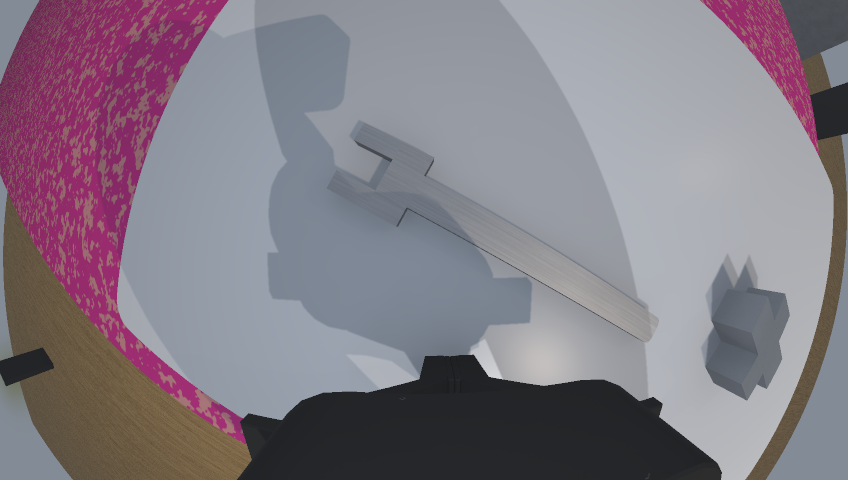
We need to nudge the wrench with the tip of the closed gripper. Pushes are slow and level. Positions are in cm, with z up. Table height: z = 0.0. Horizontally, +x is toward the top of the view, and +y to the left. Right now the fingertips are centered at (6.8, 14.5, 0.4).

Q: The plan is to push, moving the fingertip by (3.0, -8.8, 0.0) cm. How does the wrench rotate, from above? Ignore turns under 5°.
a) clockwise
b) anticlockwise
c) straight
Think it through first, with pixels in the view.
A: The push goes from (449, 373) to (636, 292).
In the view, it goes mostly right.
The center of mass is at (510, 245).
The push's line passes below the center of mass.
Pushing right, below the center of mass, turns it counterclockwise.
Answer: b
